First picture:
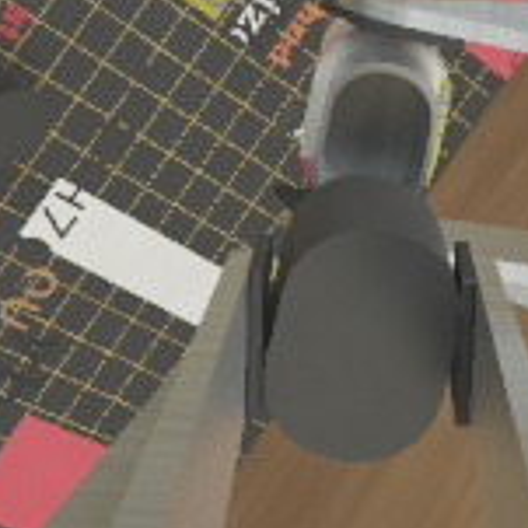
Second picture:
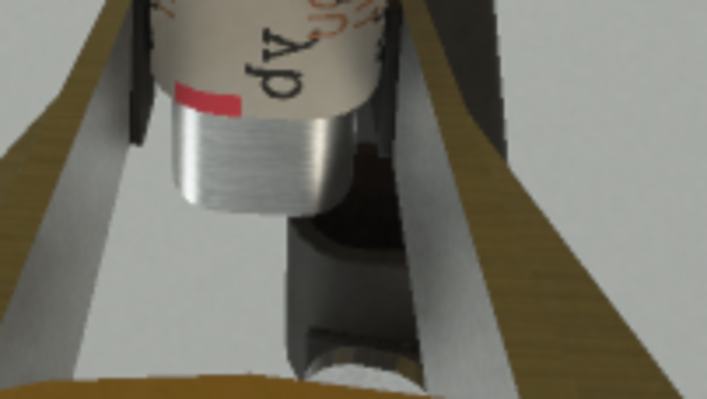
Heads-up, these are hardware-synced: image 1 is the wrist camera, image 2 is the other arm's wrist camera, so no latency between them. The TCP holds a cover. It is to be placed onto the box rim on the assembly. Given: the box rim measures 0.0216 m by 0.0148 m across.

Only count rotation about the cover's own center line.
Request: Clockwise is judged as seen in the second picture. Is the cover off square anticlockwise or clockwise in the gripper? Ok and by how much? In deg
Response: 11 degrees anticlockwise
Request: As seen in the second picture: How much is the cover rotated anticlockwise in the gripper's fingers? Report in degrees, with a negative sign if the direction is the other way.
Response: 11
